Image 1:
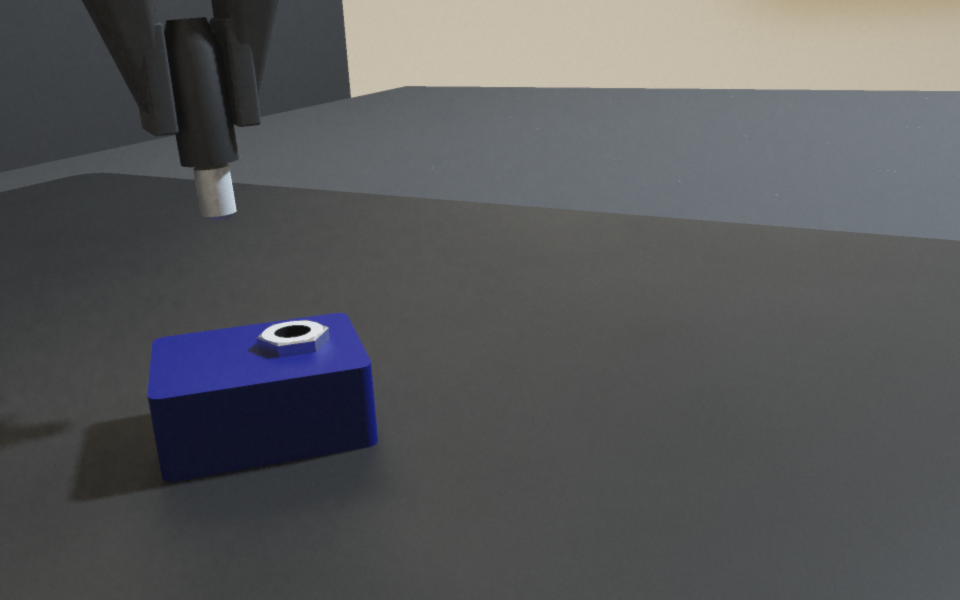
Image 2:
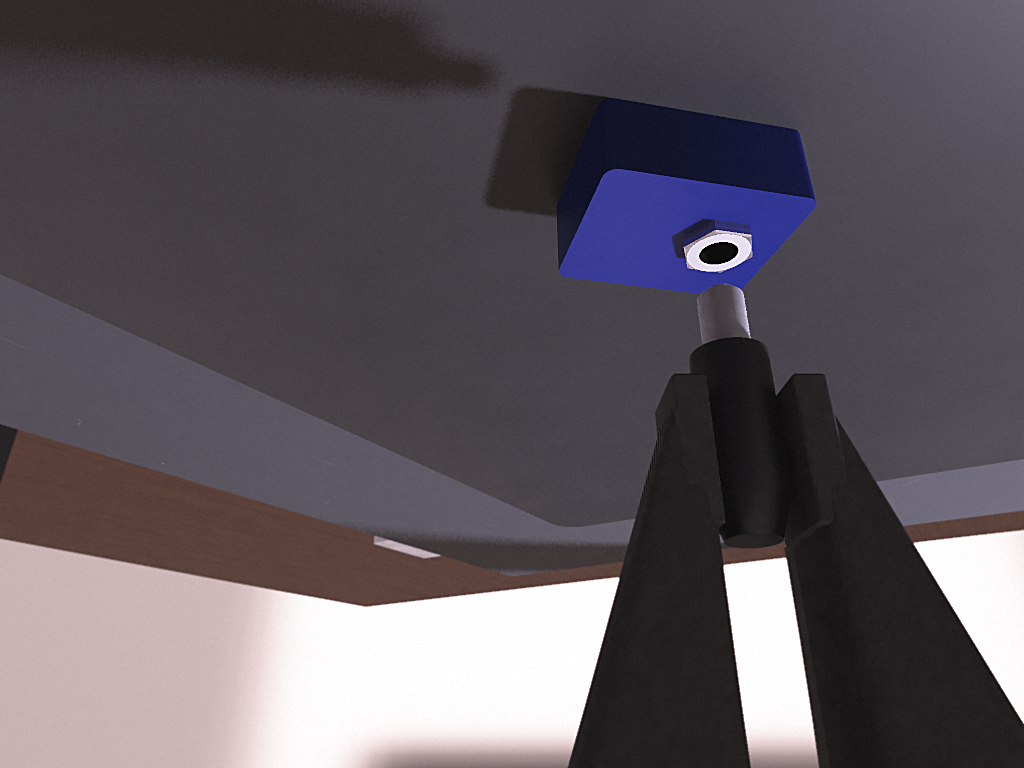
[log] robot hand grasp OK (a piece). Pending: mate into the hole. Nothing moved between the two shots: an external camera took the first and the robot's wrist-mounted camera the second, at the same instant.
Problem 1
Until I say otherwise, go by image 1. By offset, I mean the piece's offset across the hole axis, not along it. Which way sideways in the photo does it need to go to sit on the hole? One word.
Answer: right

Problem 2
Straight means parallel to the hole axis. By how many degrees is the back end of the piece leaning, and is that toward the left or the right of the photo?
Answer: 1.6°, toward the left.

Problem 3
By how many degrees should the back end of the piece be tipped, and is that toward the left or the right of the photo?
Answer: 1.6°, toward the right.

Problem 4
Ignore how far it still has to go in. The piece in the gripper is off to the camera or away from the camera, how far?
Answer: Away from the camera, 19.4 mm.
